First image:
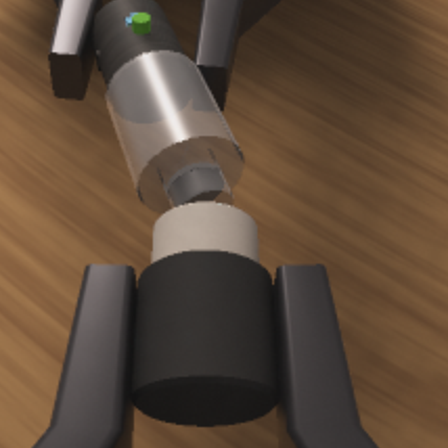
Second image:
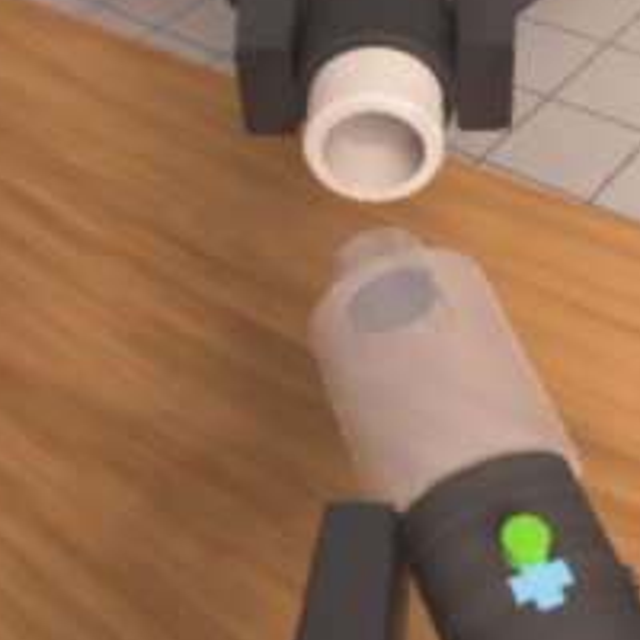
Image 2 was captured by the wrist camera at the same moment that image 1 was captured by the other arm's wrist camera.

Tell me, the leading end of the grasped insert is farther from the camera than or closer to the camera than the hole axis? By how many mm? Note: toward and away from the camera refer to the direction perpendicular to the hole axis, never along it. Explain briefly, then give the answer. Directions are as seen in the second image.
The second image: tip at (375, 259), hole at (373, 152)
The first image: tip at (206, 210), hole at (205, 230)
Let g be the gap along the axis, d the offset away from the second image's camera, and s the offset to the right in the second image
s ≈ 0.4 mm
In the second image it looks 10.0 mm out along the axis: 0.65 g + 0.76 d = 10.0
In the first image it looks 2.8 mm out along the axis: 0.83 g - 0.55 d - 0.04 s = 2.8
Solving: g = 7.7 mm, d = 6.5 mm
Final answer: Farther, 6.5 mm
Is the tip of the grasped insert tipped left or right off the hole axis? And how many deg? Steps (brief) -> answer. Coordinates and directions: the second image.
Tip at (375, 259)
30 mm back along its center line: (497, 532)
If it were straight, that would be at (372, 543)
The difference has a component of 127.2 px right
At about 13.09 px/mm, that's 127.2 / 13.09 = 9.7 mm
Its back end leans asin(9.7 / 30) = 19° that way, so its tip points left
Final answer: Left, 19°
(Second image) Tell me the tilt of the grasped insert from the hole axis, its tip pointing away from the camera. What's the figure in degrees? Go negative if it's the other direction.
-2
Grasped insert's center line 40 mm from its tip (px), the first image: (135, 47)
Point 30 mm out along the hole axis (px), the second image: (367, 411)
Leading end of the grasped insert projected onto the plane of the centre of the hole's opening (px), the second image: (376, 202)
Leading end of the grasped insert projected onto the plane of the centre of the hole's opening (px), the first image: (206, 256)
